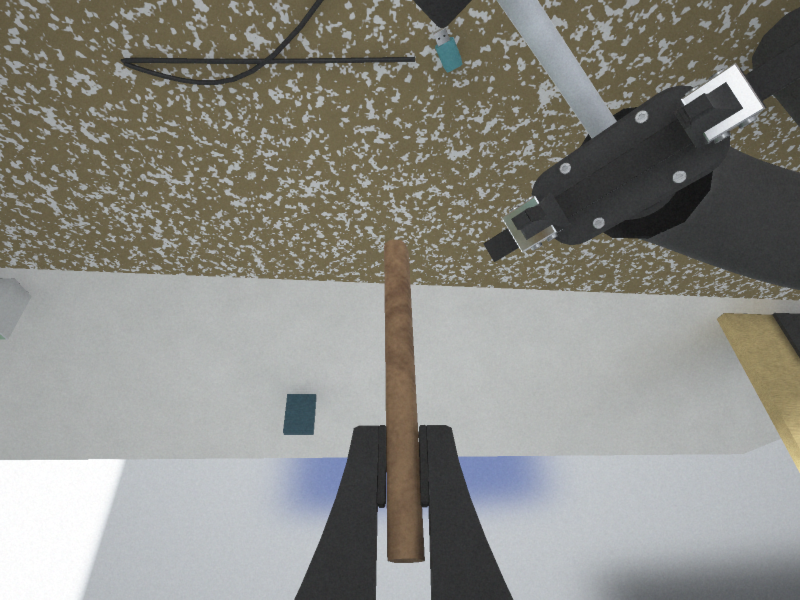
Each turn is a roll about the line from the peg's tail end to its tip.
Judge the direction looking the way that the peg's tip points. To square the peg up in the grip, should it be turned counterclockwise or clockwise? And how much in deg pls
clockwise, 14 degrees
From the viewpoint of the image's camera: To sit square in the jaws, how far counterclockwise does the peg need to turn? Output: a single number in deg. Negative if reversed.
-14
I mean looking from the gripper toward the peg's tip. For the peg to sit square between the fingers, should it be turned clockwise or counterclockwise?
clockwise
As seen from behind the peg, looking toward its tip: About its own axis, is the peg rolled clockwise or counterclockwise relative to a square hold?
counterclockwise
